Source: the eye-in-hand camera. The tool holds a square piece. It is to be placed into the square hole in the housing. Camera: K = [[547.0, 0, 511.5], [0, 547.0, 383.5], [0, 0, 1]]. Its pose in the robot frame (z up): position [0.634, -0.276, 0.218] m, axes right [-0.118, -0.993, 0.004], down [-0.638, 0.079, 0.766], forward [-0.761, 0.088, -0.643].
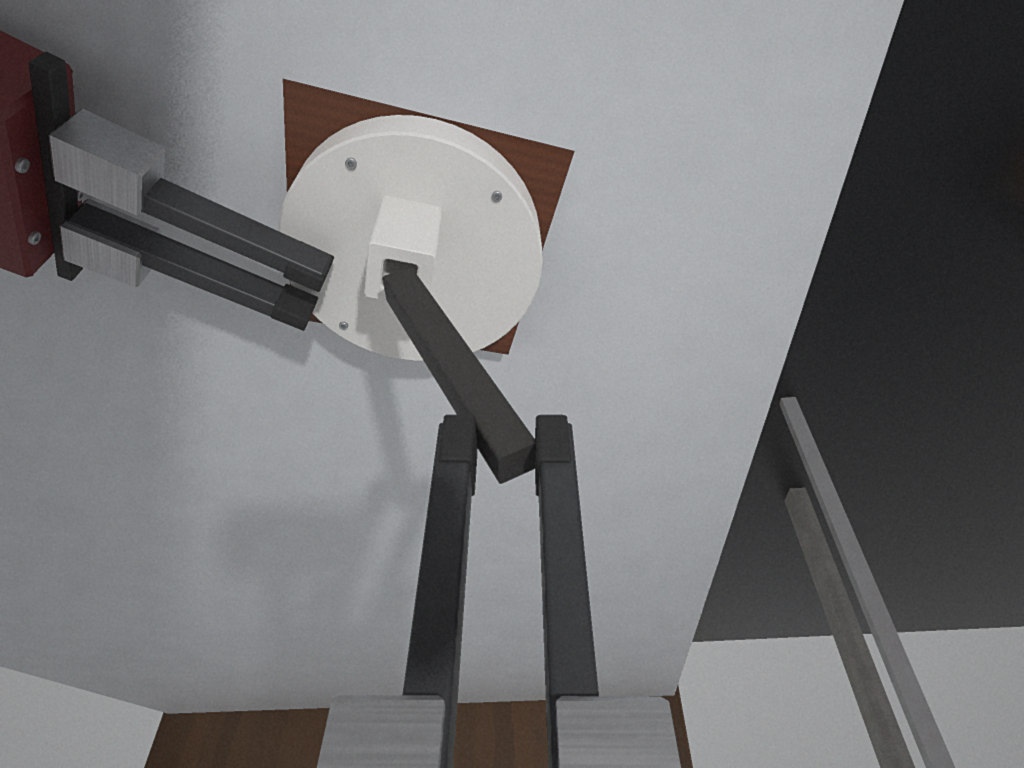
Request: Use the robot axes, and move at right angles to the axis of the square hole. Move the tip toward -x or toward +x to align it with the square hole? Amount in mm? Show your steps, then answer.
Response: Move to the right ≈ -0.9 mm, along [-0.42, -0.91, 0.01]
Move further from the camera ≈ 2.5 mm, along [-0.90, 0.41, 0.10]
x: -0.9 × -0.42 + 2.5 × -0.9 = -1.9 mm
Answer: -x, 1.9 mm
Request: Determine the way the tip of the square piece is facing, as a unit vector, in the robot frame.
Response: [0.00, 0.47, -0.88]
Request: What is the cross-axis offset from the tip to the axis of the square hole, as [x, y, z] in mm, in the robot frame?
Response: [-1.9, 1.8, 0.2]
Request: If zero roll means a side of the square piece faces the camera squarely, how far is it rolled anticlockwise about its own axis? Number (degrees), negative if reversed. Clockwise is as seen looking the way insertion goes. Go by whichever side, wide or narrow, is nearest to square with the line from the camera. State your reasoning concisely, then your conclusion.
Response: Across its tip, its midline runs from [384, 289] to [415, 280]
Square to the camera, that would run from [386, 294] to [413, 276]
So it's rolled about 20° clockwise
Answer: -20
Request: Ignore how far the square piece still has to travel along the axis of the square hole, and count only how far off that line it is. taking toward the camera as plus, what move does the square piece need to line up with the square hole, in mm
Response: -2.5 mm
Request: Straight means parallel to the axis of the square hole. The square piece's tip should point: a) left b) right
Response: b
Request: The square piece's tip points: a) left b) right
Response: a
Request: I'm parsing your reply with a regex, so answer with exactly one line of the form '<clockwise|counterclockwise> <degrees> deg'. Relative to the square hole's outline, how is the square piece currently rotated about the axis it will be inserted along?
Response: counterclockwise 14 deg
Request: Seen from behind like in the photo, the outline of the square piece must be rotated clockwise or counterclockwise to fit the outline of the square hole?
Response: clockwise
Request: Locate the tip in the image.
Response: [399, 285]
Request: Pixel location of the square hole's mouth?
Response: [399, 276]
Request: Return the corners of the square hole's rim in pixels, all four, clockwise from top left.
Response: [383, 259], [418, 265], [414, 293], [380, 287]
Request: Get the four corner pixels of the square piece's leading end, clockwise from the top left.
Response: [381, 276], [413, 267], [417, 293], [386, 303]
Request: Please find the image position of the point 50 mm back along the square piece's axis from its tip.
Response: [459, 374]
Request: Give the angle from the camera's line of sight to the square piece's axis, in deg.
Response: 38 deg
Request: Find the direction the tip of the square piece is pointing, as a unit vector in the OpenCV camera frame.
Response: [-0.48, -0.64, 0.61]
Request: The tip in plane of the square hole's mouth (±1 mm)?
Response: no
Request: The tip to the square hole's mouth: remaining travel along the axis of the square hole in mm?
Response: 8.6 mm
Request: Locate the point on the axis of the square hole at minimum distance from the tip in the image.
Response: [396, 290]
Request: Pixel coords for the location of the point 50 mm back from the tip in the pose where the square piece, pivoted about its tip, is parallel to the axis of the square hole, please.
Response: [379, 384]
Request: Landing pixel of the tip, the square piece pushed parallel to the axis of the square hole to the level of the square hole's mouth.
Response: [402, 271]
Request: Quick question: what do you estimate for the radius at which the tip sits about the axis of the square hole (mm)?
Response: 2.7 mm
